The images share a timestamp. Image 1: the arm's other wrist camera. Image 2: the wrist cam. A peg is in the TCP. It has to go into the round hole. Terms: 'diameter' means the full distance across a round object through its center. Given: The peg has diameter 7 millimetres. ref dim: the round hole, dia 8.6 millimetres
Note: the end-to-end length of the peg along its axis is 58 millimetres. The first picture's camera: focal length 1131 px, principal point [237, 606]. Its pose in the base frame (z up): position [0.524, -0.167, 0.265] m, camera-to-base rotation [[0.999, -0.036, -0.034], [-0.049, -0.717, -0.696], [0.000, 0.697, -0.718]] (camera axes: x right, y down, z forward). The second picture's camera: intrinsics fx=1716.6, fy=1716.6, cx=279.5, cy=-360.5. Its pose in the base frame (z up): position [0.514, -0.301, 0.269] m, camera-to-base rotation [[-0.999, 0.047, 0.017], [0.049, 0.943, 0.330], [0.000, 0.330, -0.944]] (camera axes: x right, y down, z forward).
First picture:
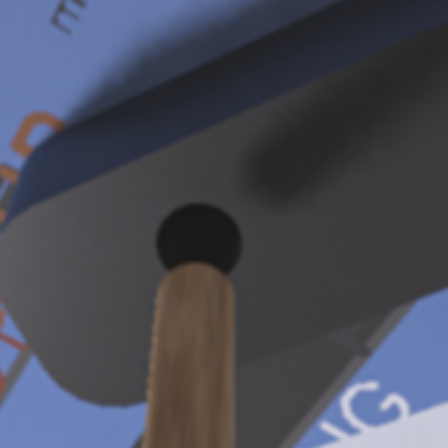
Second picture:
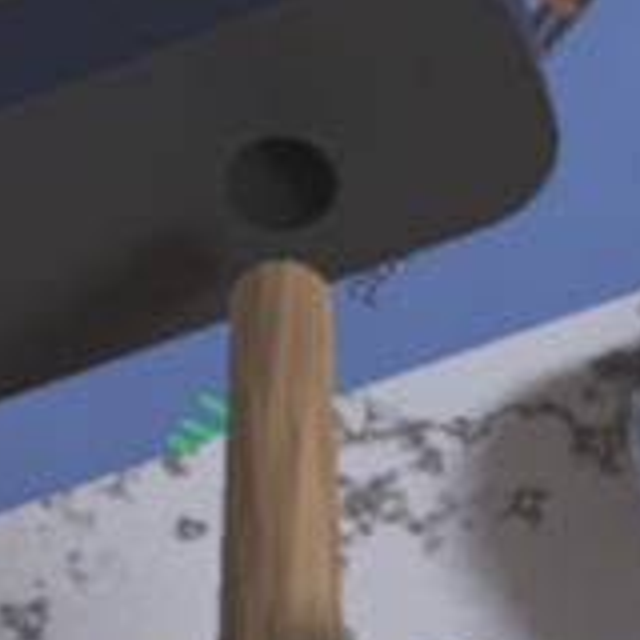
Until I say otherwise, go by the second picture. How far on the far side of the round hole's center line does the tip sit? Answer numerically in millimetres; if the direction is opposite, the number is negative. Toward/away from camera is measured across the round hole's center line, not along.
0.7
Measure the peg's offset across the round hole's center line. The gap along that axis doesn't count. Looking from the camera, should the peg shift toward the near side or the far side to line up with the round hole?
Near side
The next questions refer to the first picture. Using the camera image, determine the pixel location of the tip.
[196, 299]
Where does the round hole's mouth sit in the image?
[199, 244]
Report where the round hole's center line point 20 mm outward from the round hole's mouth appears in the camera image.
[193, 353]
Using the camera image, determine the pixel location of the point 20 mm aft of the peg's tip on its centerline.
[189, 427]
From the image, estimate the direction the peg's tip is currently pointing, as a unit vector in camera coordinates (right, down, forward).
[0.00, -0.70, 0.72]
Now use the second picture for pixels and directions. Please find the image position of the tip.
[280, 302]
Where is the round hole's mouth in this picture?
[280, 184]
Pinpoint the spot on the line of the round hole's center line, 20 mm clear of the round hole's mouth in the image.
[280, 379]
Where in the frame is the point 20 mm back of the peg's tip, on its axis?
[280, 541]
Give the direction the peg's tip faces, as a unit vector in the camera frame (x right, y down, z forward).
[0.00, -0.33, 0.94]
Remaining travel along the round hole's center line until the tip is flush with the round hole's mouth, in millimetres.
12.0 mm
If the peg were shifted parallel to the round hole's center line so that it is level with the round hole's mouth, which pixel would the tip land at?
[280, 192]
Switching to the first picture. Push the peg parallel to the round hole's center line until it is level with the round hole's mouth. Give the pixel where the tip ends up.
[199, 237]
